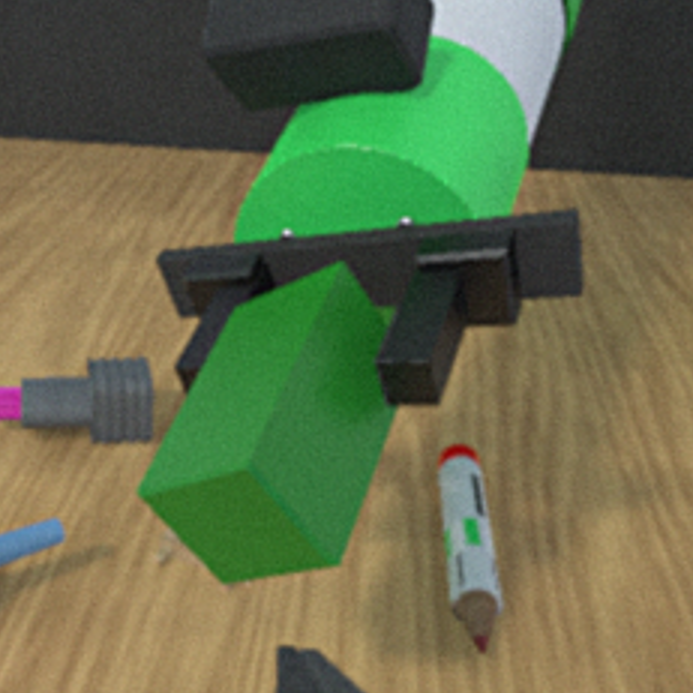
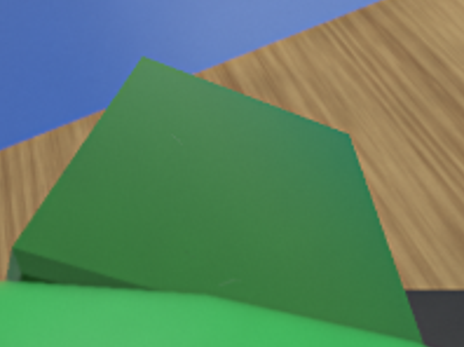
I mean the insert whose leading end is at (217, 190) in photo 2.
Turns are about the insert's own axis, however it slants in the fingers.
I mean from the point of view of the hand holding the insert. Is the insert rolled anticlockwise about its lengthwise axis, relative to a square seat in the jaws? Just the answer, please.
no

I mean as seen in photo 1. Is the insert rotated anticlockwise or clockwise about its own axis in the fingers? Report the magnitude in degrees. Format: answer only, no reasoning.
19.9° anticlockwise

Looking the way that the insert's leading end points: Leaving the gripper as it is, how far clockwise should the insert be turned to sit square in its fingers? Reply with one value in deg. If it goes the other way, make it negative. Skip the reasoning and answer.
-19.9

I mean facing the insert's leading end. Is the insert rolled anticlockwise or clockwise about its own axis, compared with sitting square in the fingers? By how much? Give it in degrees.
19.9° anticlockwise
